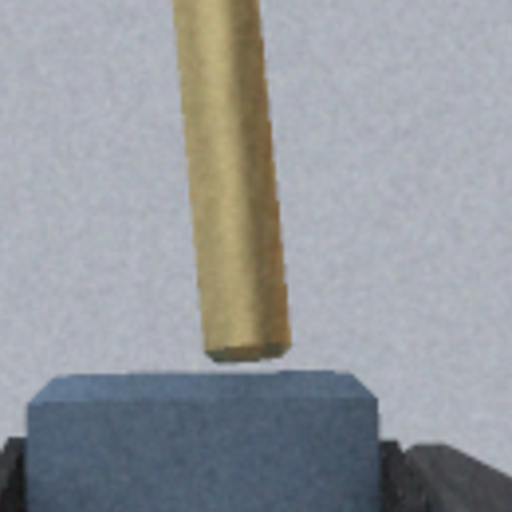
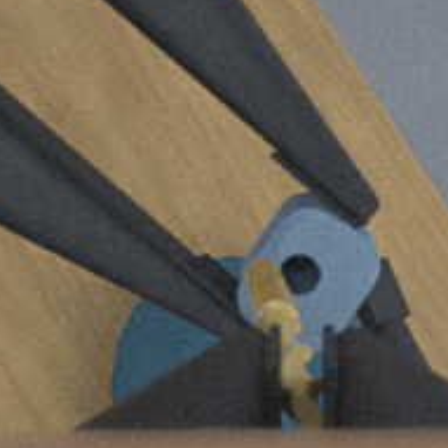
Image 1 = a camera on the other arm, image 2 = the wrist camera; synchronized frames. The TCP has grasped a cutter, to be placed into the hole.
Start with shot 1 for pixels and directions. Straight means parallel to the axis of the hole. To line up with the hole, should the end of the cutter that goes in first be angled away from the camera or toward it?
away
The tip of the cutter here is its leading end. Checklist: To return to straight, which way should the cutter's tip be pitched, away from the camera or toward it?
The tip should be pitched 3° away from the camera.
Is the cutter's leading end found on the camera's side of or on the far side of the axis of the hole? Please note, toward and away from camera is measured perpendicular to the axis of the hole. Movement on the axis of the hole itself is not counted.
Camera's side
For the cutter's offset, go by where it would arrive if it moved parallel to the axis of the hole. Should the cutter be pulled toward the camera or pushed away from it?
pushed
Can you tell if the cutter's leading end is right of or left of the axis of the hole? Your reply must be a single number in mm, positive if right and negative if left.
3.5
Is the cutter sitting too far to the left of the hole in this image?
No
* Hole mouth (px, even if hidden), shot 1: (194, 376)
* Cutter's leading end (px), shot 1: (248, 358)
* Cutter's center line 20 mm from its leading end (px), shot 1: (220, 50)
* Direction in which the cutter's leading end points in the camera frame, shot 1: [0.09, 0.99, -0.13]
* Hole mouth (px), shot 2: (299, 274)
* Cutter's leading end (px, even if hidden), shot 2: (262, 273)
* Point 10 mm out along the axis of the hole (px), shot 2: (300, 288)
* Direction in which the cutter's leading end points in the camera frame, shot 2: [-0.11, -0.16, 0.98]
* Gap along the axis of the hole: 0.8 mm
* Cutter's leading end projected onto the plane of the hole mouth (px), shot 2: (262, 272)
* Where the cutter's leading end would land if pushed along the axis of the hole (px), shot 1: (249, 371)
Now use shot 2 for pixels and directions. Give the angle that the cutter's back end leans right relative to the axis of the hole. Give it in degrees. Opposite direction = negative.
5
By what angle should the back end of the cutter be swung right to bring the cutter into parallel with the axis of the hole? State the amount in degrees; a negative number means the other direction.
-5
